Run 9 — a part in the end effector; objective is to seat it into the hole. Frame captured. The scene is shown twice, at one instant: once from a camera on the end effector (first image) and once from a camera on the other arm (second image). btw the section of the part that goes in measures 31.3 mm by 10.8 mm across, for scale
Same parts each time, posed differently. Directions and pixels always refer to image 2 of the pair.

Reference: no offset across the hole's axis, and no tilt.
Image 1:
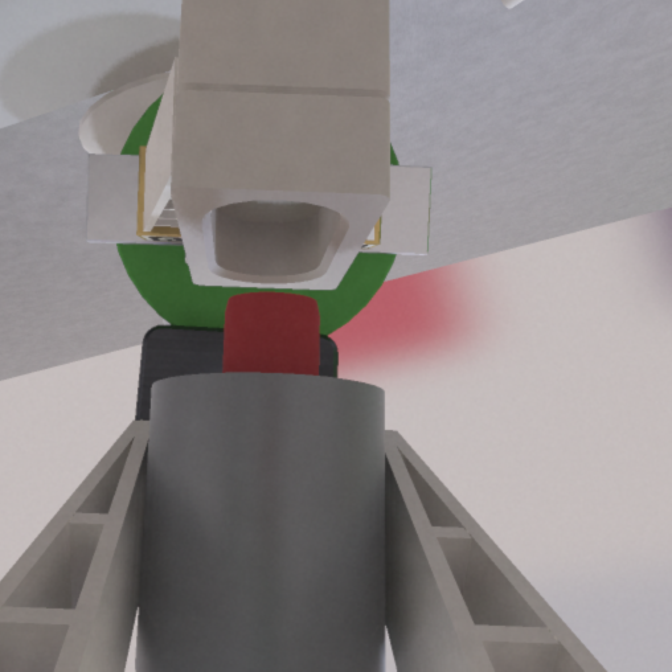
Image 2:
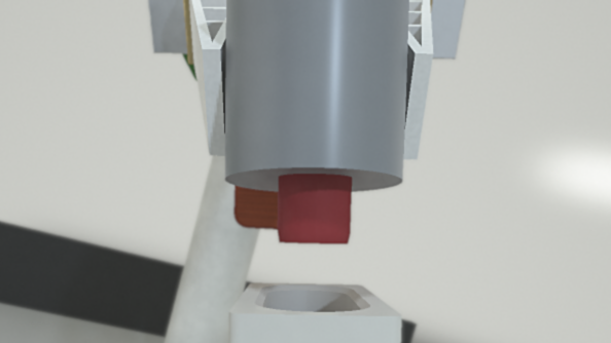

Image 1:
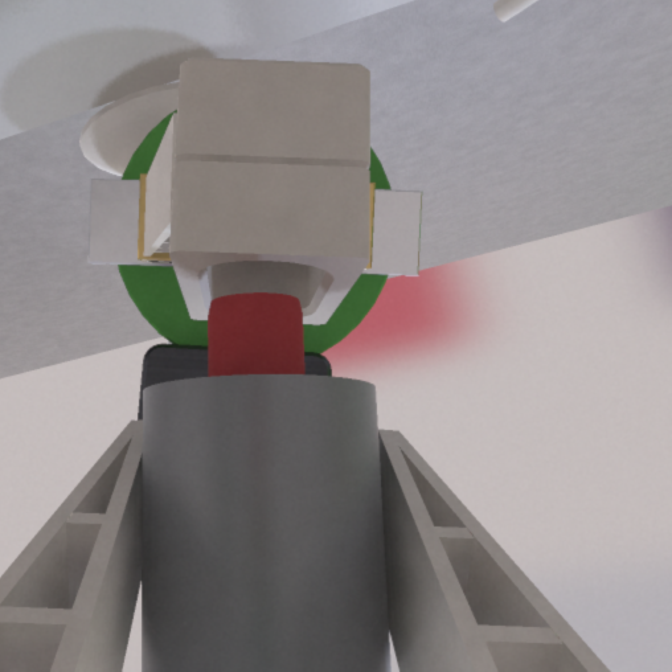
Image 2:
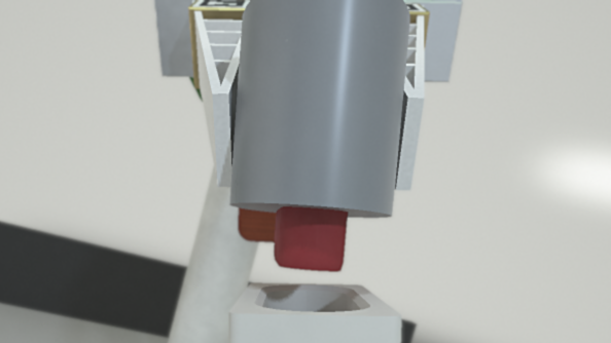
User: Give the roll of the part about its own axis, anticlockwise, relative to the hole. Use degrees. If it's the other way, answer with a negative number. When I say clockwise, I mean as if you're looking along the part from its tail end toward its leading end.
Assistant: 3.7

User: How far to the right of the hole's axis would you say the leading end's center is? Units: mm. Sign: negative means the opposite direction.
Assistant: -1.1

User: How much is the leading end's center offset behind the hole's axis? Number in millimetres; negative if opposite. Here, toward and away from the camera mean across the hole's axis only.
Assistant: 8.1

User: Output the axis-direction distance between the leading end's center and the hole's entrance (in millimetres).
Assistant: 4.7 mm
